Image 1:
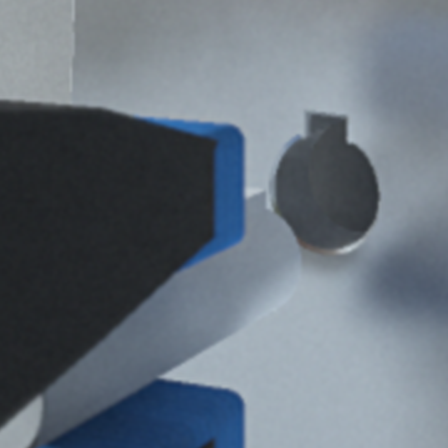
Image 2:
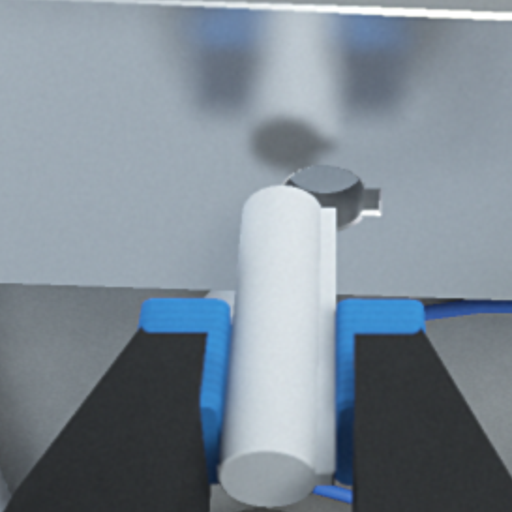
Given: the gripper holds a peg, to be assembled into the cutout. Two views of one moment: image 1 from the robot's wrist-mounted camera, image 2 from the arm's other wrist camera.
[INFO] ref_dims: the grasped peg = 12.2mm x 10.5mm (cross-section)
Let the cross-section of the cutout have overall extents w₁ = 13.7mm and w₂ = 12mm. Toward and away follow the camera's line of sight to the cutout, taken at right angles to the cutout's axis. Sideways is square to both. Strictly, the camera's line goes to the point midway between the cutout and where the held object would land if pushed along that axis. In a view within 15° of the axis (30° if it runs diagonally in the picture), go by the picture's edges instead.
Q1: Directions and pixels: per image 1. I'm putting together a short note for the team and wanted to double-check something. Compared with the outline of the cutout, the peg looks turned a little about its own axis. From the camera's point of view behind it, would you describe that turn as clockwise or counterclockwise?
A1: Counterclockwise
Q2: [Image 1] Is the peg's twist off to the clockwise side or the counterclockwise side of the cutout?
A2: counterclockwise
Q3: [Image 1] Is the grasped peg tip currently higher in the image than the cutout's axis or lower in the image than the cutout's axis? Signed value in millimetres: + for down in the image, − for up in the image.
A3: 2.9
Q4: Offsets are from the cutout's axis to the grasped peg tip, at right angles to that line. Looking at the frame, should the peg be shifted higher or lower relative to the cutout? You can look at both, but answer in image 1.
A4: Higher
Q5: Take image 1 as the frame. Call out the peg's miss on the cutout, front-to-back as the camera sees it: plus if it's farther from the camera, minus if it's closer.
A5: +6.0 mm
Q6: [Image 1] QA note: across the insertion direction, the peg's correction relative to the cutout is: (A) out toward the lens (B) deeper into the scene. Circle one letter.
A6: A
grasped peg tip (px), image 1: (255, 257)
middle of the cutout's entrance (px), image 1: (324, 191)
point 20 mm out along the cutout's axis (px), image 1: (221, 240)
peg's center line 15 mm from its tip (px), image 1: (171, 300)
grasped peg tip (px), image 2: (282, 214)
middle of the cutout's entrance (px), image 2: (323, 200)
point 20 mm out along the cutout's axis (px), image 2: (322, 309)
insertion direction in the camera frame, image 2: [0.00, -0.62, 0.78]
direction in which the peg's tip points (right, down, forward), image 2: [0.00, -0.62, 0.78]
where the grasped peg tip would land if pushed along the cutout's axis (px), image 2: (284, 178)
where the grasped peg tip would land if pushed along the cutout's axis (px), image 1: (289, 240)
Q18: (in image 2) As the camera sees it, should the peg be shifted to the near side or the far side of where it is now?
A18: the far side
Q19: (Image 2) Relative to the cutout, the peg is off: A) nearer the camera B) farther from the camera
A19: A
